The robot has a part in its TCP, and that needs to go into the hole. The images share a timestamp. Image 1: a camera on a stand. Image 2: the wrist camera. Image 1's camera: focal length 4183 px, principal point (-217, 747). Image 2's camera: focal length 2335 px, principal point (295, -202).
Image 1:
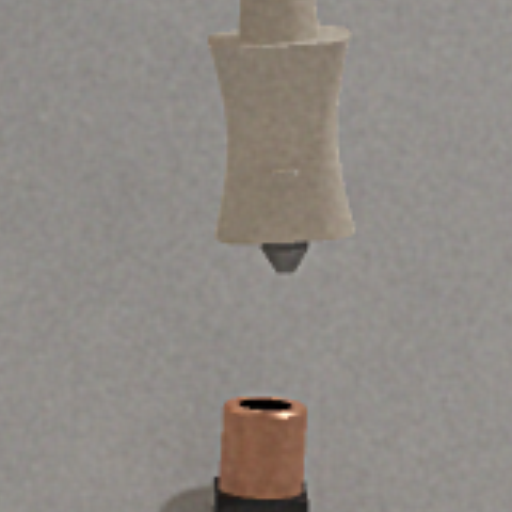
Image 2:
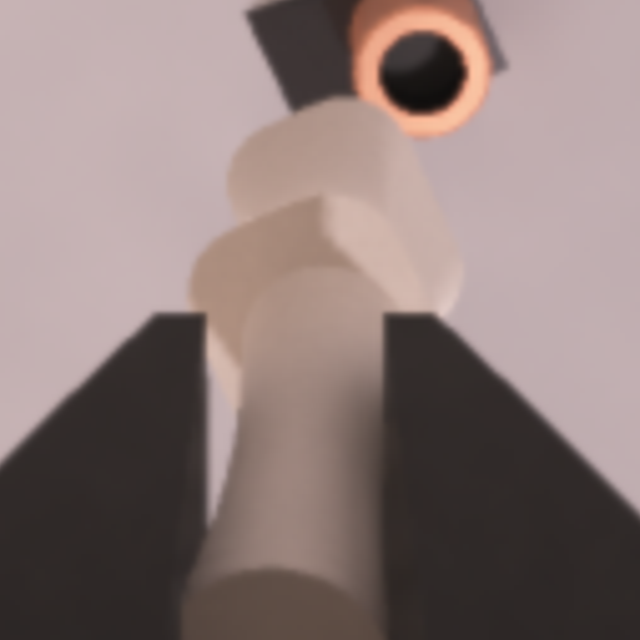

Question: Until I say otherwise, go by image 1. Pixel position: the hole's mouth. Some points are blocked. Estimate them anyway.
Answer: (265, 404)

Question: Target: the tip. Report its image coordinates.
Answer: (285, 271)

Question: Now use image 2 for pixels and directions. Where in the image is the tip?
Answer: (347, 207)

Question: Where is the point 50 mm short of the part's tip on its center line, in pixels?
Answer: (305, 481)

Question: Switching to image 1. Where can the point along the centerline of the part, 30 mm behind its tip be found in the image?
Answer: (278, 36)

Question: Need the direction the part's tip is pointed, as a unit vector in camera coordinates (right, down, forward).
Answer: [0.07, 0.94, 0.32]

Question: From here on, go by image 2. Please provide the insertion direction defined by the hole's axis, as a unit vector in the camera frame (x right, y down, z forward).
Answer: [0.00, -0.18, 0.98]

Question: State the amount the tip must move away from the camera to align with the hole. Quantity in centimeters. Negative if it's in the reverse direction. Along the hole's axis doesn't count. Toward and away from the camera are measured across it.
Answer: -0.34

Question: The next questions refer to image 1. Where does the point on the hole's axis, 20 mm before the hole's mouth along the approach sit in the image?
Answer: (274, 253)

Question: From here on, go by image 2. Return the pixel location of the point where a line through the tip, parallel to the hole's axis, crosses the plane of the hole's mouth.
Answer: (342, 124)

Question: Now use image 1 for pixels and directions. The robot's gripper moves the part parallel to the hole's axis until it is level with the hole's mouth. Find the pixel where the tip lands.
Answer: (276, 418)

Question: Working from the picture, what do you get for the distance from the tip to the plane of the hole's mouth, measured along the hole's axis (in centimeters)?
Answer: 1.91 cm

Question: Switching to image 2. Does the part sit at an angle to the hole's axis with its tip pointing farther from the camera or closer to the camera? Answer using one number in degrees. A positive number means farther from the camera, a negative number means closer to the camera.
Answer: 5

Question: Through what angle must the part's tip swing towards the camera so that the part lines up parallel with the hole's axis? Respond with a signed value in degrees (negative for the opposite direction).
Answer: 5

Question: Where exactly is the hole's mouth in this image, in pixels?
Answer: (422, 73)

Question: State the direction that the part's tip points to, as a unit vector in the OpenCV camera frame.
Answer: [0.07, -0.10, 0.99]

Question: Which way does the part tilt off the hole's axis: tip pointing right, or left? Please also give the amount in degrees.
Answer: right, 3°

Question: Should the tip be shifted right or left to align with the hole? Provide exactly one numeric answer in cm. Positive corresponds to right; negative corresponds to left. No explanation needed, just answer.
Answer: 0.69

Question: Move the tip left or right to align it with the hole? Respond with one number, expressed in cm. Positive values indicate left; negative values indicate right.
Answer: -0.69

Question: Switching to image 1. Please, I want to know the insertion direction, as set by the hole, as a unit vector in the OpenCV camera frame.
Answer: [-0.03, 0.95, 0.30]

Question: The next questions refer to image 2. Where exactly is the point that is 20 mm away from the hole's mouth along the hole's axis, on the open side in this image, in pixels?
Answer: (438, 155)
